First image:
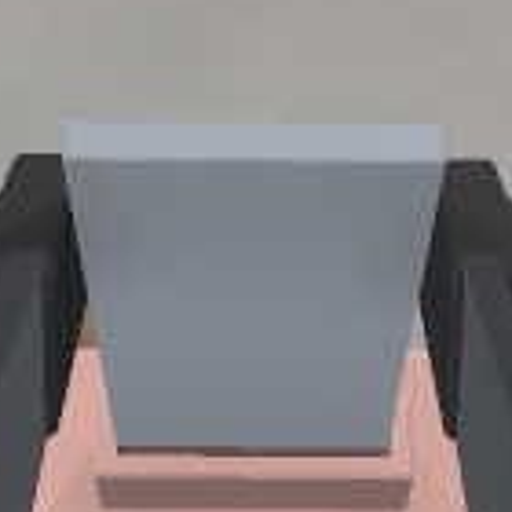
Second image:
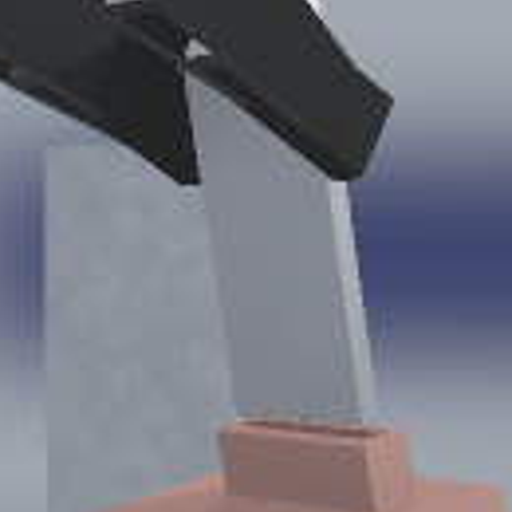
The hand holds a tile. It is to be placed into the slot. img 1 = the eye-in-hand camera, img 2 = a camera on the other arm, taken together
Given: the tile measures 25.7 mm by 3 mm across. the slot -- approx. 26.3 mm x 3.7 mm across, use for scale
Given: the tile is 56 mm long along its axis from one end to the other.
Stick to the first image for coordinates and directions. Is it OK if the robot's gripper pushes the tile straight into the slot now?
Yes. It's lined up and straight, so push it straight in.

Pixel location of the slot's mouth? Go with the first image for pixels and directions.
[254, 438]

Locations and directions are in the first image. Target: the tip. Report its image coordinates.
[252, 432]

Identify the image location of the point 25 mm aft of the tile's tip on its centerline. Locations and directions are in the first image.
[253, 327]

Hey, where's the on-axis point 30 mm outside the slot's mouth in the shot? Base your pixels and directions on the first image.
[256, 310]

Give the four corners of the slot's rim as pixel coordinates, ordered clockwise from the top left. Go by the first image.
[118, 418], [391, 420], [392, 457], [116, 455]

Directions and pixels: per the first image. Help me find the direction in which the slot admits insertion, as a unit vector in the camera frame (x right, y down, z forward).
[-0.02, 0.51, 0.86]

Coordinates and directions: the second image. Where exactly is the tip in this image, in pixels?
[305, 417]

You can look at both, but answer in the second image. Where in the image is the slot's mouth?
[308, 428]

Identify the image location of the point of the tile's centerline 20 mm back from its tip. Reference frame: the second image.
[284, 273]

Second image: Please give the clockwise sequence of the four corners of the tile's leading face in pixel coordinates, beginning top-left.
[236, 414], [252, 409], [379, 421], [362, 427]

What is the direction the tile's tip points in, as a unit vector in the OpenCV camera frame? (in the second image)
[0.16, 0.97, 0.17]

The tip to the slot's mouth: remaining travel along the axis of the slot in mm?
1.5 mm

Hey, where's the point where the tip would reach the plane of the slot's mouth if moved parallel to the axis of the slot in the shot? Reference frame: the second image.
[307, 428]

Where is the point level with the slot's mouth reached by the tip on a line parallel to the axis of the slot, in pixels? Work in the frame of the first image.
[252, 438]

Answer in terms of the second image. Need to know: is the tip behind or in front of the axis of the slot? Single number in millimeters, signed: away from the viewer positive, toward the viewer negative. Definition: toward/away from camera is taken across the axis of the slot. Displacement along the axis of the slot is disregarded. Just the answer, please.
0.1
